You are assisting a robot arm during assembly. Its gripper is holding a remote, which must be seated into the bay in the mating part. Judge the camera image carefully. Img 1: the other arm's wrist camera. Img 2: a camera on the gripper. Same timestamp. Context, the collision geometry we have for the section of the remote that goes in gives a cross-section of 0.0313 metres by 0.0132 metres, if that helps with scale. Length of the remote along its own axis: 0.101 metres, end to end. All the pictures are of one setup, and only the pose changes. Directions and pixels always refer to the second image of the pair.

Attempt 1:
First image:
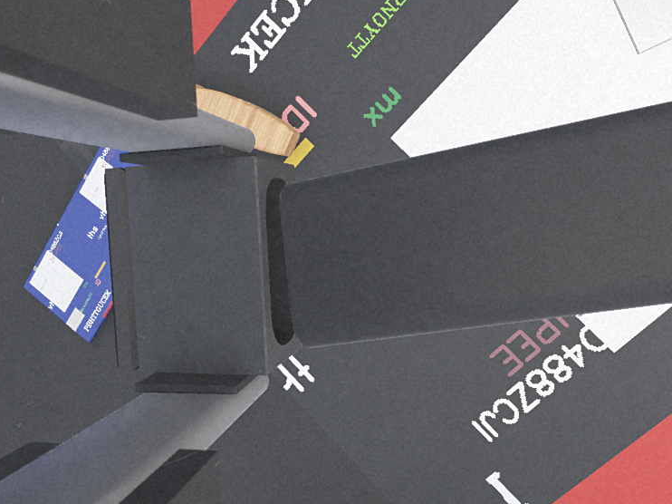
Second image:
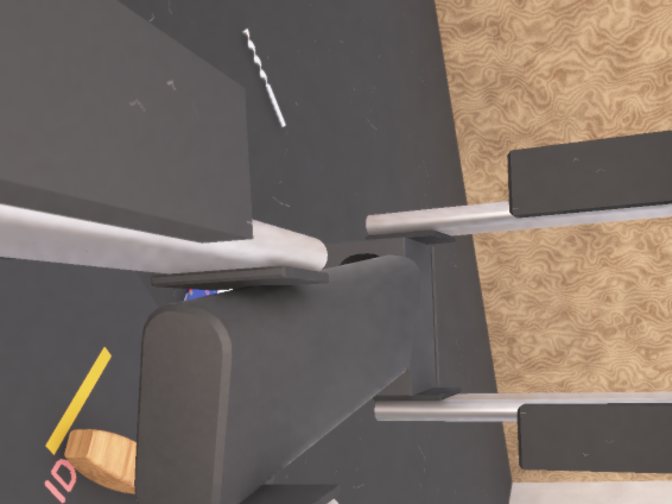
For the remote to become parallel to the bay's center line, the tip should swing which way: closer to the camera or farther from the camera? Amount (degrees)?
0 deg

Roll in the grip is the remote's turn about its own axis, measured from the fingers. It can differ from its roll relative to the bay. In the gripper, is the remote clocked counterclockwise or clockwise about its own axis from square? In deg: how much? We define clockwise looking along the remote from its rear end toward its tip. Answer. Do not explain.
Clockwise, 13 deg

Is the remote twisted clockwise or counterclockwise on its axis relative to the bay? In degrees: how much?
Clockwise, 13 deg

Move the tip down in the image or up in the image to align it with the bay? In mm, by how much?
Down, 0.5 mm

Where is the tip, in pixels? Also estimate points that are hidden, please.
(391, 316)

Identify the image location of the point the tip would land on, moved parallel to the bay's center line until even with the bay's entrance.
(398, 316)

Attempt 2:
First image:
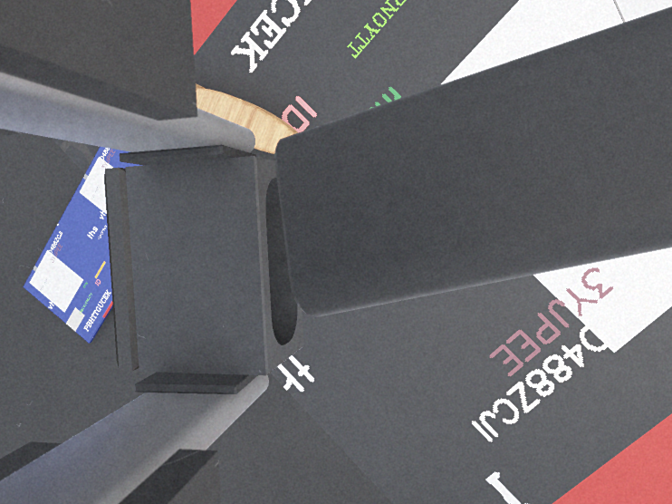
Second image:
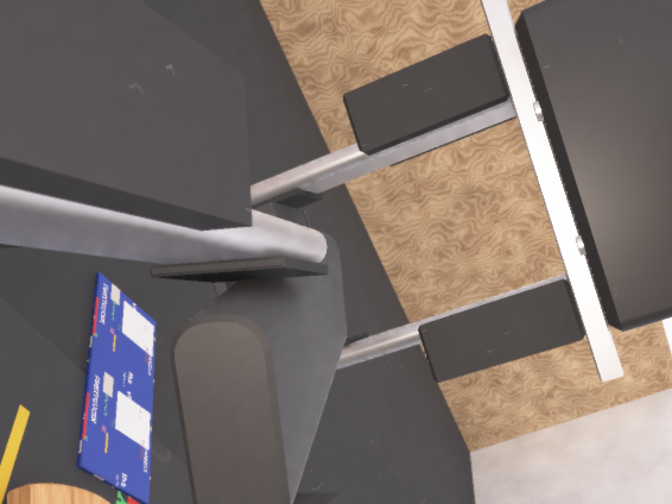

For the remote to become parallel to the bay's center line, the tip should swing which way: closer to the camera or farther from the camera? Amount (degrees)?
Closer, 9 deg

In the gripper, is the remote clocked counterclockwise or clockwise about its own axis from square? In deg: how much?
Counterclockwise, 1 deg

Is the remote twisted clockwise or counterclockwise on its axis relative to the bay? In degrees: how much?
Clockwise, 15 deg

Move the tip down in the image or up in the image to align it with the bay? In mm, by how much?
Up, 2.3 mm

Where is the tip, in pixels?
(318, 292)

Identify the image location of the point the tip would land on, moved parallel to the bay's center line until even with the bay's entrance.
(328, 292)

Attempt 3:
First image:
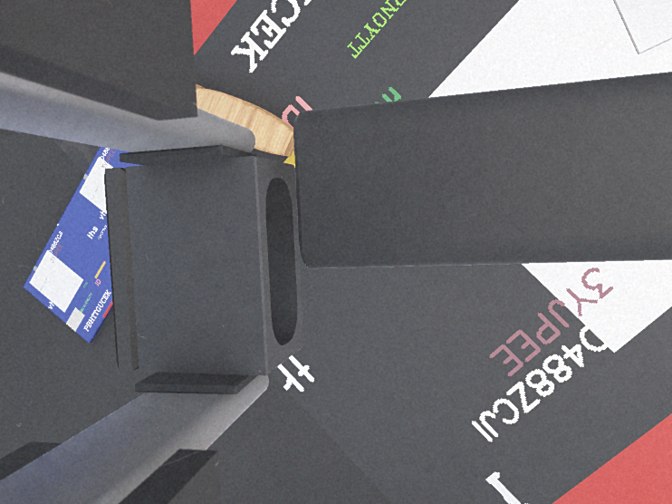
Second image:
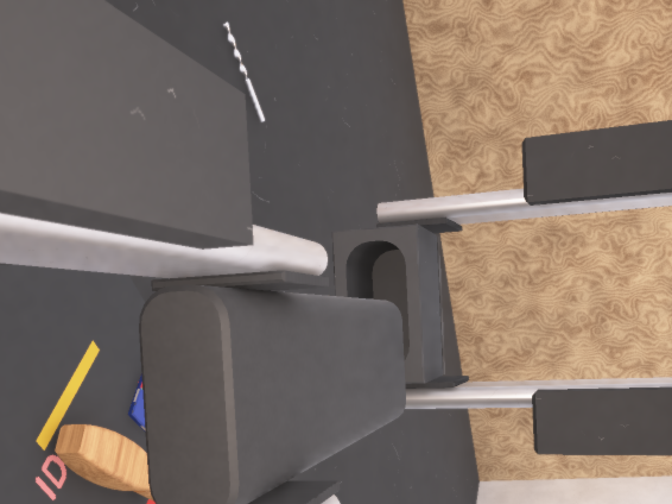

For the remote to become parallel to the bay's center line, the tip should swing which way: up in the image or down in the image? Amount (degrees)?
0 deg

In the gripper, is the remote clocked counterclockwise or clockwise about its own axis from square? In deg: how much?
0 deg

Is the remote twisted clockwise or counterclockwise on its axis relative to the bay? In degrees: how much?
0 deg

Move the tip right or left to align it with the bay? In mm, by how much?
Left, 2.3 mm

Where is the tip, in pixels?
(380, 360)

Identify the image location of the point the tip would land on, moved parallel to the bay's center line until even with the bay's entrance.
(385, 359)

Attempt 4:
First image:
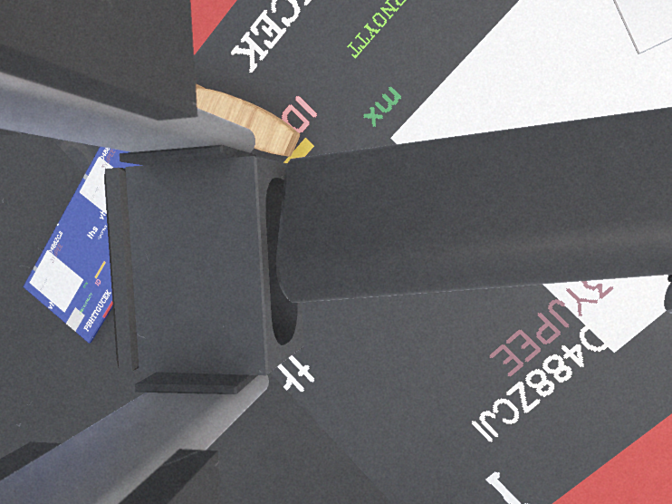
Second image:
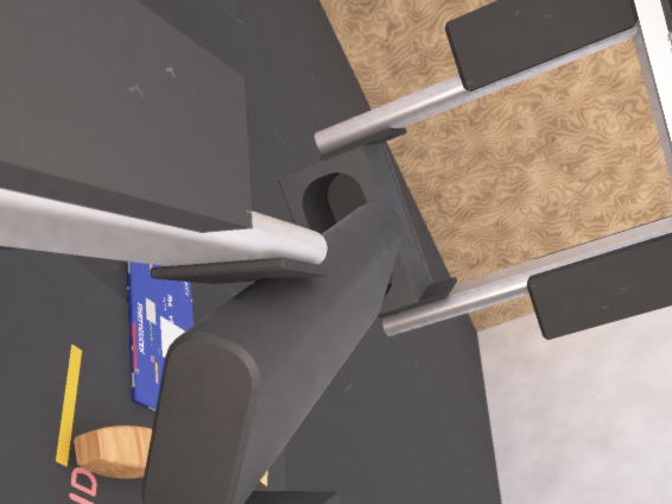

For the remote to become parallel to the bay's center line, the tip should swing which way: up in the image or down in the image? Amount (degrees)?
Down, 4 deg

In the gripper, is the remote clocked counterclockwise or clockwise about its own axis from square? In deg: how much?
Clockwise, 23 deg

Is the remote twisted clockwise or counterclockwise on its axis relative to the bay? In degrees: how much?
Clockwise, 37 deg

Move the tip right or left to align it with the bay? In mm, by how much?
Left, 5.8 mm

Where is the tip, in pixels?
(367, 263)

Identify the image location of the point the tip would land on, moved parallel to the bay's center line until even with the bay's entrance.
(369, 262)

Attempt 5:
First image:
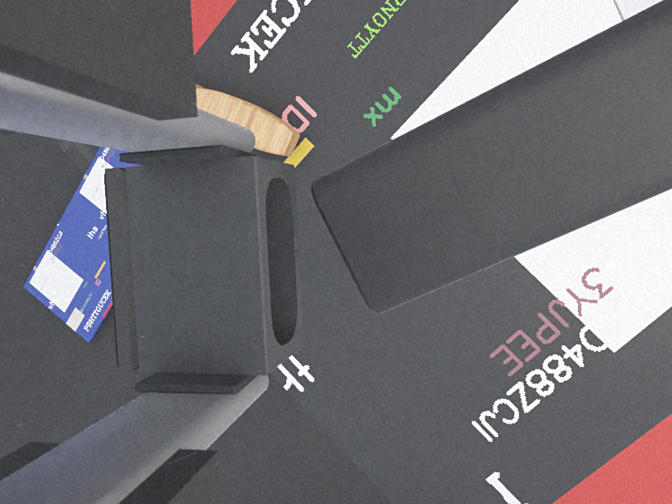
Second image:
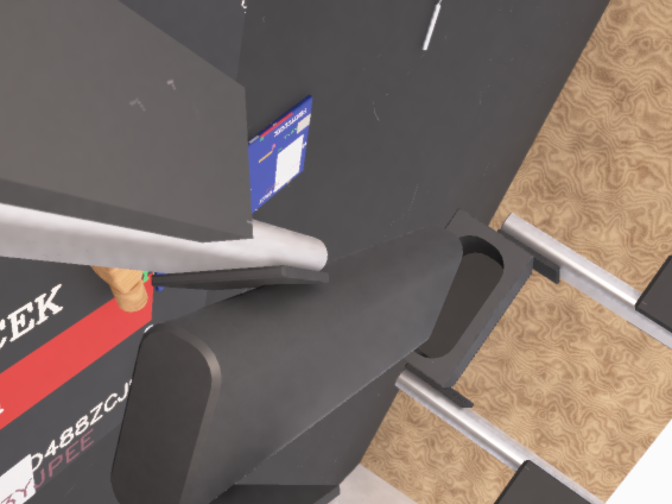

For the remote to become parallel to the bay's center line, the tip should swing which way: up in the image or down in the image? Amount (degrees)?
Down, 18 deg

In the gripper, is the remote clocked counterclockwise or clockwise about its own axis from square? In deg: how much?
Clockwise, 30 deg

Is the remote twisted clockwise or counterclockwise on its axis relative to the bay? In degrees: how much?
Counterclockwise, 8 deg

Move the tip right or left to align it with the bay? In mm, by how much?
Right, 5.6 mm

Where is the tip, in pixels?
(423, 286)

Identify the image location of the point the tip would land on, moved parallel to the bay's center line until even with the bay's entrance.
(429, 291)

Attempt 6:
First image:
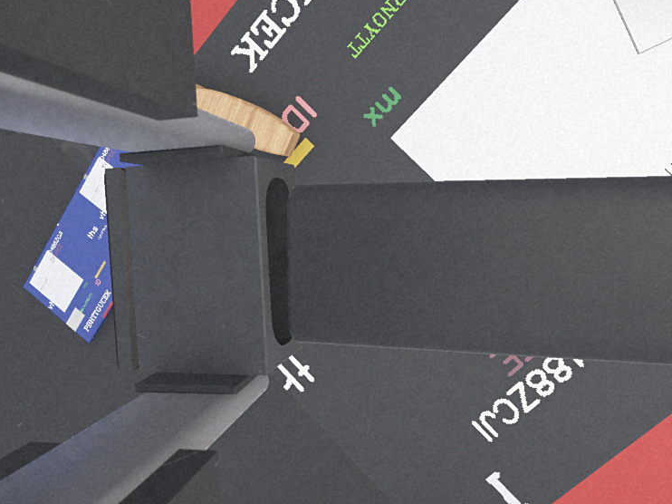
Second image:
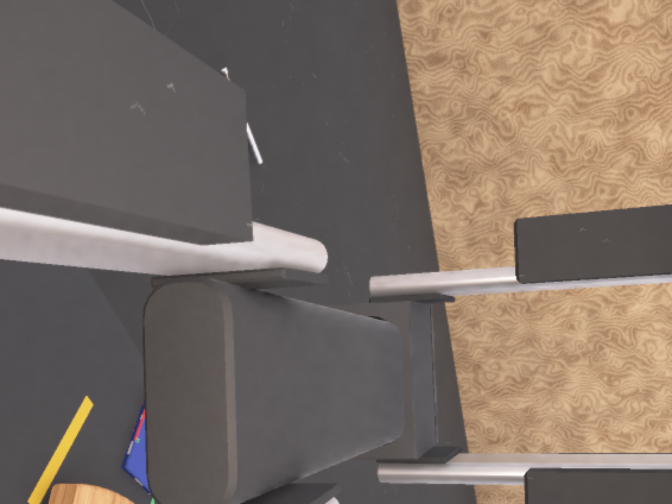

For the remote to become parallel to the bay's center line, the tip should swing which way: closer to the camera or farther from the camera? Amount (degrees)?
Closer, 1 deg

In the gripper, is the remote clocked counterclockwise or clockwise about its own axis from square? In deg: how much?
0 deg

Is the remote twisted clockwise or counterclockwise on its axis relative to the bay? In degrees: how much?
0 deg

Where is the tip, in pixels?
(379, 381)

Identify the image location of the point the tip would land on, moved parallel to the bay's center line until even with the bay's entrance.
(383, 380)
